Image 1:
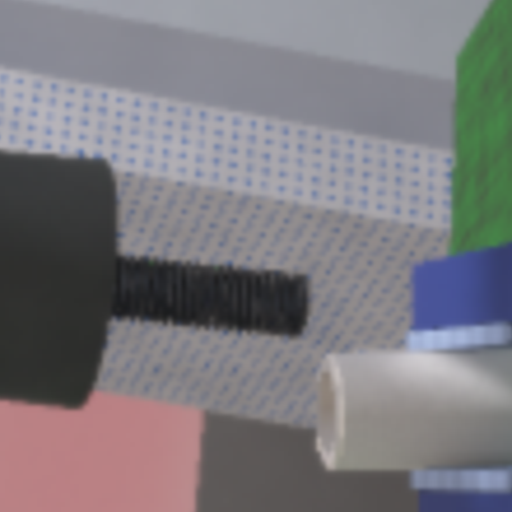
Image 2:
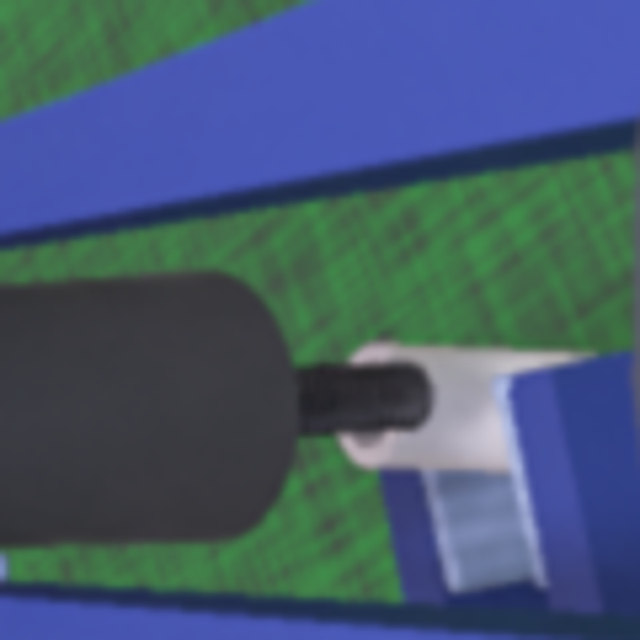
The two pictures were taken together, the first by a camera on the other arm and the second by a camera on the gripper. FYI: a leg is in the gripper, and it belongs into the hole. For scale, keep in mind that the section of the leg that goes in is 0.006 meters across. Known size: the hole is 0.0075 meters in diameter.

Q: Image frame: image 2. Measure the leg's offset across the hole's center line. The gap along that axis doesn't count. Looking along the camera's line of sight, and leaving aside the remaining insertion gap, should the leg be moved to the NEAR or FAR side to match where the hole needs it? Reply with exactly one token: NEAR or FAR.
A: FAR
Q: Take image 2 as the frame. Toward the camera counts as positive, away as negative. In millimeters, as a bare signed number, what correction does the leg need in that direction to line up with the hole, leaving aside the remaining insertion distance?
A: -9
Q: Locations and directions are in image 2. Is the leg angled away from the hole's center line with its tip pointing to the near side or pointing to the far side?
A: Far side
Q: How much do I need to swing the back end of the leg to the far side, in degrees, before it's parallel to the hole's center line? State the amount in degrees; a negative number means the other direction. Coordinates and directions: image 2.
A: 7
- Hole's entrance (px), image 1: [326, 412]
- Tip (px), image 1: [300, 306]
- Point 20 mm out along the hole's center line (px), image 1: [99, 417]
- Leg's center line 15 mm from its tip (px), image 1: [133, 288]
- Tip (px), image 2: [410, 395]
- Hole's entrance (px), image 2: [367, 404]
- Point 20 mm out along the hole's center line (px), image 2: [144, 395]
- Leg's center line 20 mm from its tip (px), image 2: [195, 406]
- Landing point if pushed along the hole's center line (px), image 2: [434, 396]
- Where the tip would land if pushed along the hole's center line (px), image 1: [324, 305]
